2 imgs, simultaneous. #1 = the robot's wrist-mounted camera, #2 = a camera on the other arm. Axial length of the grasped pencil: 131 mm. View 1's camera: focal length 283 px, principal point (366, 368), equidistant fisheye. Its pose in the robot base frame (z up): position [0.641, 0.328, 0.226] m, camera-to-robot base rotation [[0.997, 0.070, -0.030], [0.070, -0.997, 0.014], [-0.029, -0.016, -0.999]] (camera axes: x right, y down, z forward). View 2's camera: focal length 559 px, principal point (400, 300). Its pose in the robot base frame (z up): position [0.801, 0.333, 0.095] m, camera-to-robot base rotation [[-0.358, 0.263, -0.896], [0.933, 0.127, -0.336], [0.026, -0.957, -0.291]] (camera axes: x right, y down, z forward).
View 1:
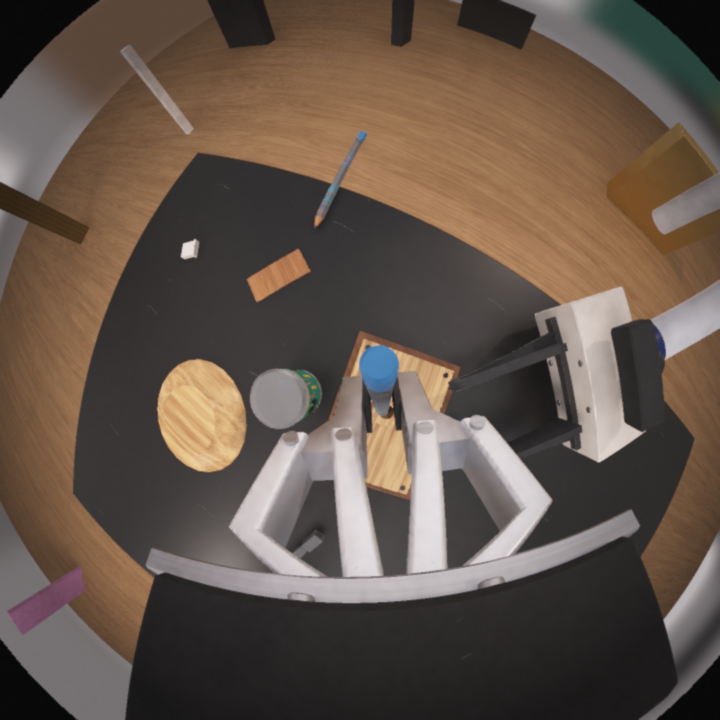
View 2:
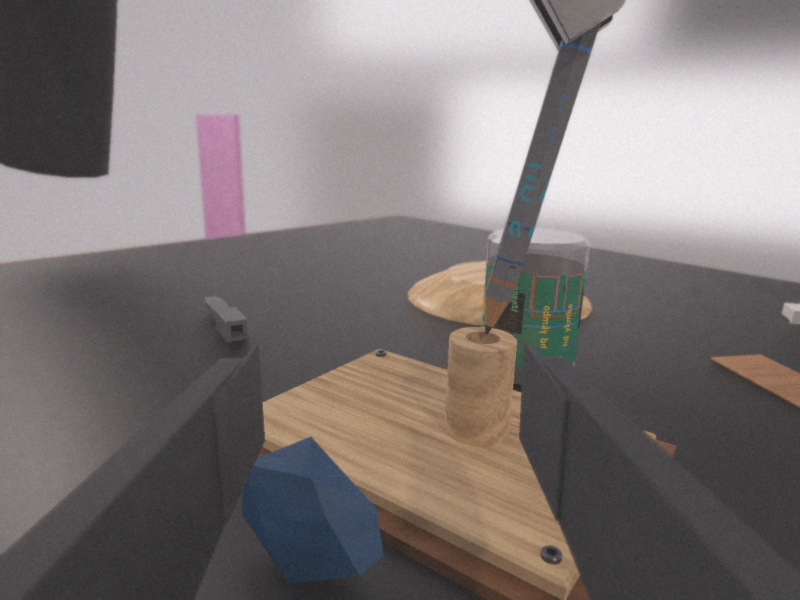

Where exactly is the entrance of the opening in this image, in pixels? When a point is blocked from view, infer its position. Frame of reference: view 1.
(386, 411)
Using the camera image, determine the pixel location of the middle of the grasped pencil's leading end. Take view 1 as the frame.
(382, 411)
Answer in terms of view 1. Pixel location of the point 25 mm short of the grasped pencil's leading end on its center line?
(382, 408)
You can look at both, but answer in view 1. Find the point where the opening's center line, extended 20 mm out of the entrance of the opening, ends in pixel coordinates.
(387, 416)
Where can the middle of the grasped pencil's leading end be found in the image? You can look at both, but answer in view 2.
(486, 334)
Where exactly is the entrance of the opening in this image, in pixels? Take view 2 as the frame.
(483, 337)
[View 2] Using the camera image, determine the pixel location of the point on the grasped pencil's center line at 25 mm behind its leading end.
(511, 252)
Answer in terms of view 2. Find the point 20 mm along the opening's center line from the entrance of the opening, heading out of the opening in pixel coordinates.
(488, 270)
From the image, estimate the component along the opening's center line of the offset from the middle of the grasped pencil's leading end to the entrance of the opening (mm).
0.2
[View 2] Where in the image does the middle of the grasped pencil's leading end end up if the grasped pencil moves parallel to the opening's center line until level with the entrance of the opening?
(486, 334)
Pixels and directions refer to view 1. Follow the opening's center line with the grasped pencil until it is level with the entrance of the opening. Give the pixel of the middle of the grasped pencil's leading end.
(382, 411)
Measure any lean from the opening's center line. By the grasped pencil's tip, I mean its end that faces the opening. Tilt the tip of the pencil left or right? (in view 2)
Right
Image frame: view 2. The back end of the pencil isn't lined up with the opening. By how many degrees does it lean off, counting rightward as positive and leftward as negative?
+12°
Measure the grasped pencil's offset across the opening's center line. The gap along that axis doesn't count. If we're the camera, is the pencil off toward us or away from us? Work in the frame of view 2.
away from us
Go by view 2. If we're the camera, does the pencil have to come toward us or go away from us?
toward us
